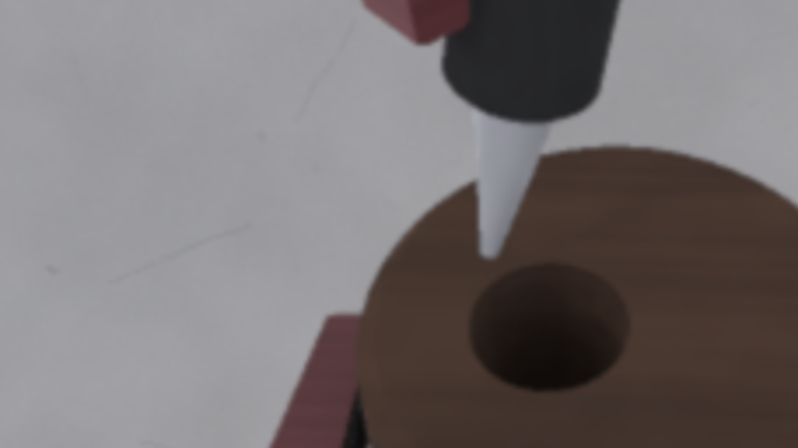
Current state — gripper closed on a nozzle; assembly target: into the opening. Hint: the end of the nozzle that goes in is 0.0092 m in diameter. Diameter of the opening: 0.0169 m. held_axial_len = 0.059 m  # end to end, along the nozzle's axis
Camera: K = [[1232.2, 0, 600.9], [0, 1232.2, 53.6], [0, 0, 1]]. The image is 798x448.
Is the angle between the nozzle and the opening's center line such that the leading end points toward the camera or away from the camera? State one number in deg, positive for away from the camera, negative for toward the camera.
-3
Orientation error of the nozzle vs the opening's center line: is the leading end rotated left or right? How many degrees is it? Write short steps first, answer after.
Leading end at [490, 251]
30 mm back along its center line: [531, 19]
If it were straight, that would be at [474, 28]
The difference has a component of 56.9 px right
At about 10.91 px/mm, that's 56.9 / 10.91 = 5.2 mm
Its back end leans asin(5.2 / 30) = 10° that way, so its leading end points left
Final answer: left, 10°
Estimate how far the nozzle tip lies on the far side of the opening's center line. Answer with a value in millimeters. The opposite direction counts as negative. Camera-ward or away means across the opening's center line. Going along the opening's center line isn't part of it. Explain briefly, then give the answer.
Leading end at [490, 251], opening at [549, 324]
Gap along the axis ≈ 3.8 mm
Pushed straight in, it lands at [491, 275]
Its miss has a component of 52.6 px away from the camera
Scale that way ≈ 7.35 px/mm
Offset = 52.6 / 7.35 = 7.2 mm
Final answer: +7.2
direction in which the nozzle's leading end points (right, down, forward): [-0.18, 0.81, 0.56]
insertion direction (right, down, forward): [-0.01, 0.78, 0.63]
